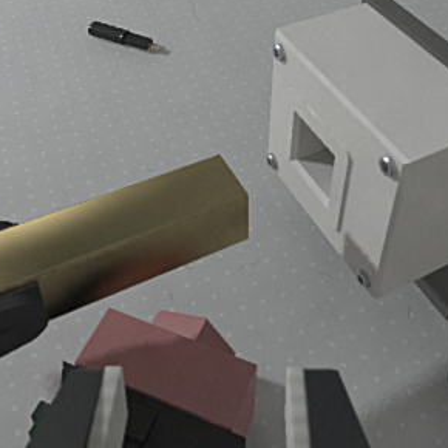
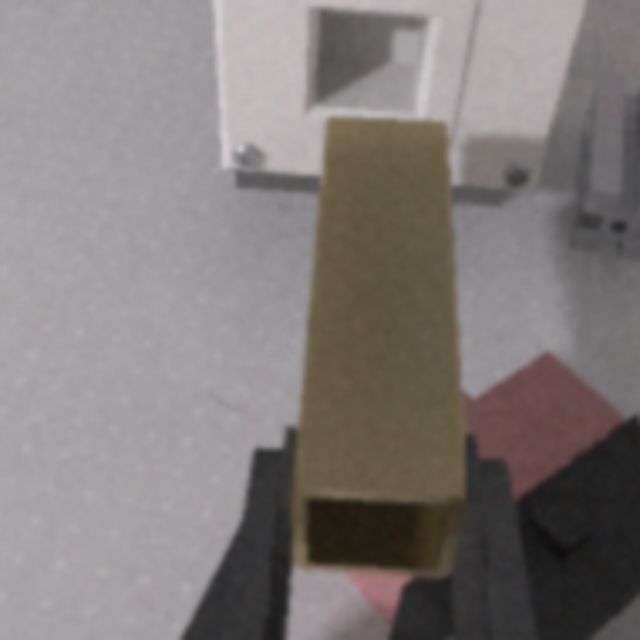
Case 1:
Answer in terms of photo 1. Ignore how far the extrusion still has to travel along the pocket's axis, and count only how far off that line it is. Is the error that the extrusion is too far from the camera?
No

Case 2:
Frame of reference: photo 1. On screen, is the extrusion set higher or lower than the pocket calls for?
lower

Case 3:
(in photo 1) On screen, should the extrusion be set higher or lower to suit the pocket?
higher

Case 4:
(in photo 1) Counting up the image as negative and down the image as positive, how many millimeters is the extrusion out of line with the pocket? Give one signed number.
+2.2 mm
